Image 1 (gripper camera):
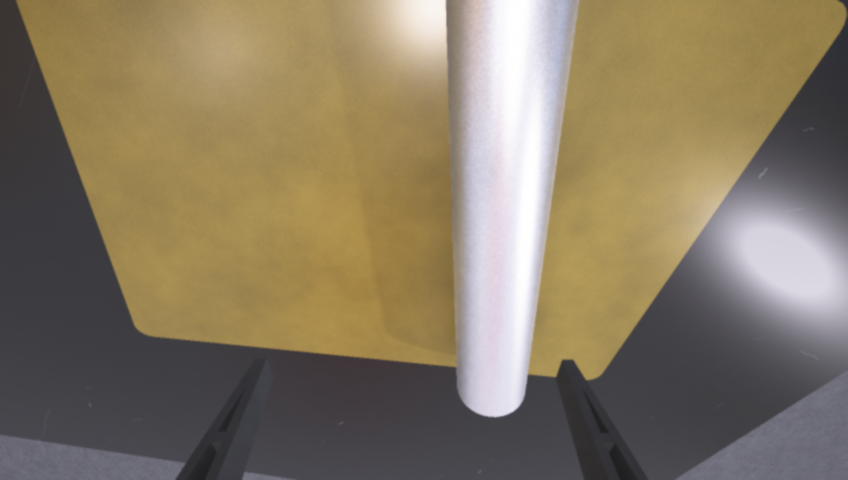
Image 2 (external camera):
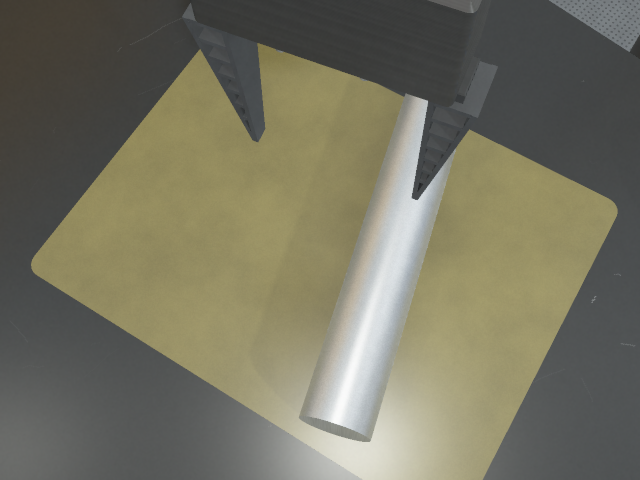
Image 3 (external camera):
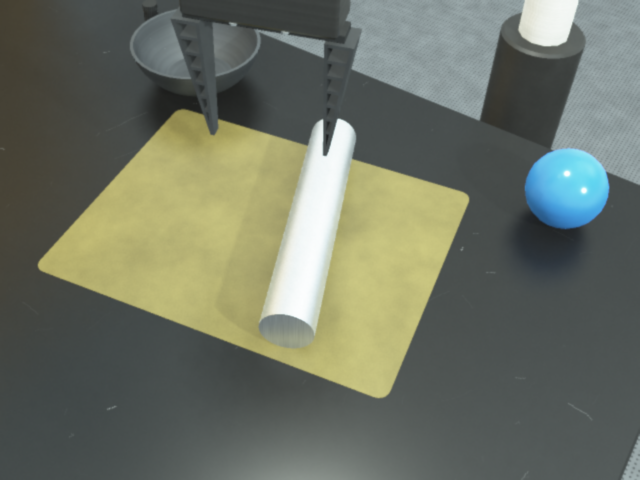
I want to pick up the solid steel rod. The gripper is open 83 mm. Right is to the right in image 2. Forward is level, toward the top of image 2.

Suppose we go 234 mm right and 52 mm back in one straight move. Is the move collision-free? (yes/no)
yes
